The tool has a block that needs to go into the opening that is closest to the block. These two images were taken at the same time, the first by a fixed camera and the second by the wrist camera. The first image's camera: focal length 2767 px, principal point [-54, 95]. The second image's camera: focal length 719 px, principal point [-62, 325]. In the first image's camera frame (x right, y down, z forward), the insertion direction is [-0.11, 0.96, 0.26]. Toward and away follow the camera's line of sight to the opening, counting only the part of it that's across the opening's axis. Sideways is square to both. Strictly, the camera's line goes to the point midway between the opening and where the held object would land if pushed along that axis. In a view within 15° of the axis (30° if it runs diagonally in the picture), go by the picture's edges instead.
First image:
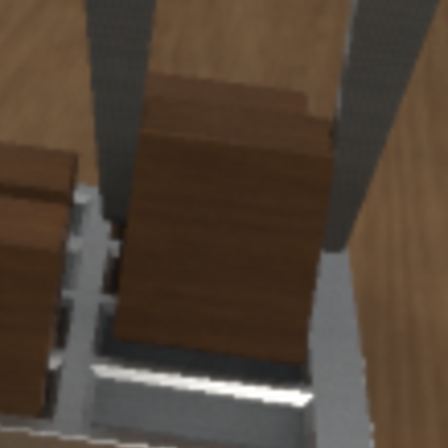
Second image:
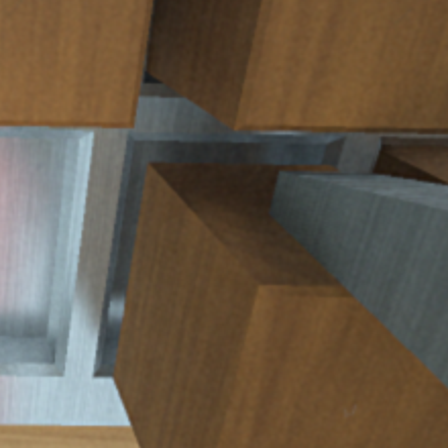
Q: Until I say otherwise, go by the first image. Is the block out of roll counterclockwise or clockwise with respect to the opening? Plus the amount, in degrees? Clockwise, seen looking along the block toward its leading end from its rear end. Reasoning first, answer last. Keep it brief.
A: Across its leading end, its midline runs from [118, 318] to [298, 343]
Matched to the opening, that would run from [118, 318] to [298, 343]
So it's rolled about 0°
Final answer: 0°

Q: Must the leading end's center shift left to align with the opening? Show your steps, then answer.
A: Leading end at [208, 331], opening at [202, 342]
Gap along the axis ≈ 3.1 mm
Pushed straight in, it lands at [206, 343]
Its miss has a component of 4.2 px right
Scale that way ≈ 4.1 px/mm
Offset = 4.2 / 4.1 = 1.0 mm
Final answer: Yes
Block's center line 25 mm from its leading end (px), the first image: [221, 233]
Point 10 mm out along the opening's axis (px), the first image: [207, 303]
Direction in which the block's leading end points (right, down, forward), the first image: [-0.11, 0.96, 0.26]
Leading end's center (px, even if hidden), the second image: [211, 278]
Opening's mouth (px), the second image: [208, 267]
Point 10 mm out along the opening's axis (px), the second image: [225, 289]
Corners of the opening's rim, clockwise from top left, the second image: [137, 142], [332, 146], [267, 372], [102, 369]
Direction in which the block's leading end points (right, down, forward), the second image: [0.00, -0.48, 0.88]
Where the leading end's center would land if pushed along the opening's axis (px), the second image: [206, 271]
